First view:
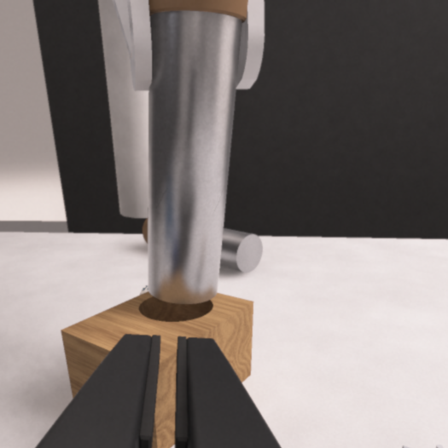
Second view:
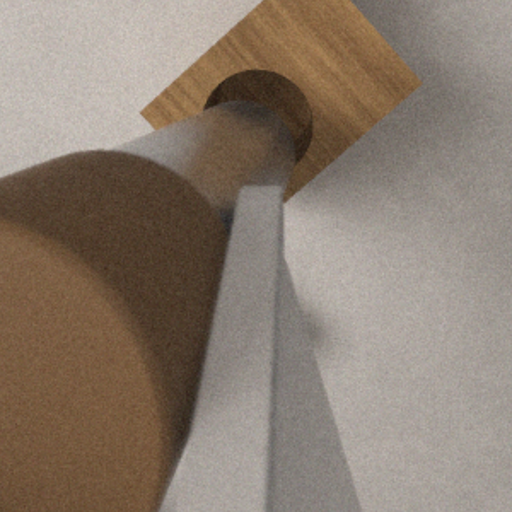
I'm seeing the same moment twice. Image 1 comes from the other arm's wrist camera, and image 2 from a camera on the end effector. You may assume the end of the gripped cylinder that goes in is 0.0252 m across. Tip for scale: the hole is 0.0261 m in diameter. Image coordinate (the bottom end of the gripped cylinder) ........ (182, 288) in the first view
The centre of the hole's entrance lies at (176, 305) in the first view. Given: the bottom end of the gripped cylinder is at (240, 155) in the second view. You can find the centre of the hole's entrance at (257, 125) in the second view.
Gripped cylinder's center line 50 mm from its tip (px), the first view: (189, 139)
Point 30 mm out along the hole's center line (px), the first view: (171, 220)
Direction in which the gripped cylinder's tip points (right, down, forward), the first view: [-0.05, 0.89, 0.45]
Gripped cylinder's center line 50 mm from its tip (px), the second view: (182, 210)
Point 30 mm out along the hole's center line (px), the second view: (245, 156)
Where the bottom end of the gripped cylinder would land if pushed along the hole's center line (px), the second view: (242, 151)
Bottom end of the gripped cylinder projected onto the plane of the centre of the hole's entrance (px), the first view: (183, 298)

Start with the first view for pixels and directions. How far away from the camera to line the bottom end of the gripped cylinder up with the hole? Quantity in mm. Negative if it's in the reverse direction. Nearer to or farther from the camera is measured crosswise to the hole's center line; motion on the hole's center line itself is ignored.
-7

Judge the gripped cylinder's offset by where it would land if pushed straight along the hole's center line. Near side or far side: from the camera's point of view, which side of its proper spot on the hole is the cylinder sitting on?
Far side

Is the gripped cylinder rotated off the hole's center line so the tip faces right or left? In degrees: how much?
Left, 5°

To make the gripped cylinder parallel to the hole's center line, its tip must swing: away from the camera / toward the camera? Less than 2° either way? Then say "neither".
Toward

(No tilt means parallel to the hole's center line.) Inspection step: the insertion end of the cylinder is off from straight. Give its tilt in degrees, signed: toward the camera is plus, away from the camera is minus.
-4°

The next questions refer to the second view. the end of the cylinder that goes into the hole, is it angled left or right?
right
